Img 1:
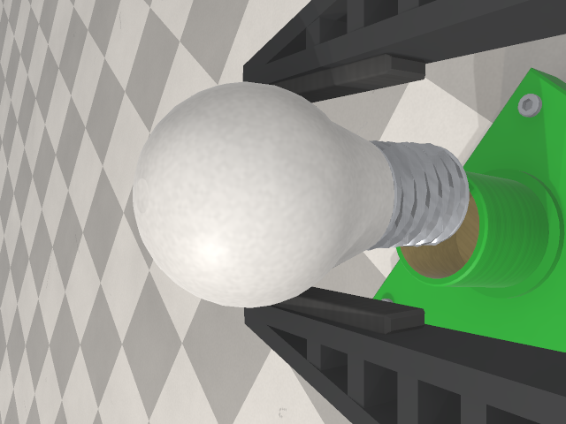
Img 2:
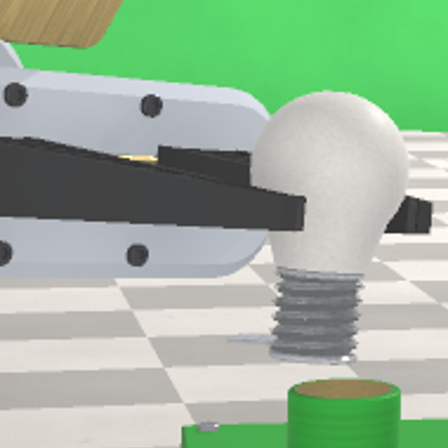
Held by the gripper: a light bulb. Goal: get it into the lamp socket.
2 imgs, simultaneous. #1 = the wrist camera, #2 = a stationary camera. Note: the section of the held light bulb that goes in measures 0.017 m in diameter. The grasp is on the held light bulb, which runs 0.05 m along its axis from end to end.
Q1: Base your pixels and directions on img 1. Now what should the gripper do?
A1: Tilt the light bulb's back end 5.7° toward the top of the picture, pivoting on its leading end. Shift the light bulb 0.0053 m toward the bottom of the picture and 0.0030 m further from the camera. Then push it straight in.
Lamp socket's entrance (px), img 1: x=435, y=226
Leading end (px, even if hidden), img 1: x=430, y=194
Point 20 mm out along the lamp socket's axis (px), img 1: x=350, y=218
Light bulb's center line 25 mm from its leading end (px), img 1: x=310, y=195
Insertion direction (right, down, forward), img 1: [0.81, 0.08, 0.58]
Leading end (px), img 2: x=312, y=359
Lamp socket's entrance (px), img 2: x=344, y=388
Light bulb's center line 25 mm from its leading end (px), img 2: x=325, y=225
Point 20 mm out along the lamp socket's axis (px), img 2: x=346, y=283
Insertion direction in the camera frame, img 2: [-0.03, 1.00, 0.07]
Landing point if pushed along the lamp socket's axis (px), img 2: x=311, y=390
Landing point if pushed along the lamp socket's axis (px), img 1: x=453, y=198
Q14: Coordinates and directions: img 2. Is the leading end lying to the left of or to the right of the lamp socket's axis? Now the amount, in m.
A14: Left, 0.0060 m
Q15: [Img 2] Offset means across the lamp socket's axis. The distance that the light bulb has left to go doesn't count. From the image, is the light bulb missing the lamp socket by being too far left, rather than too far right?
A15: Yes
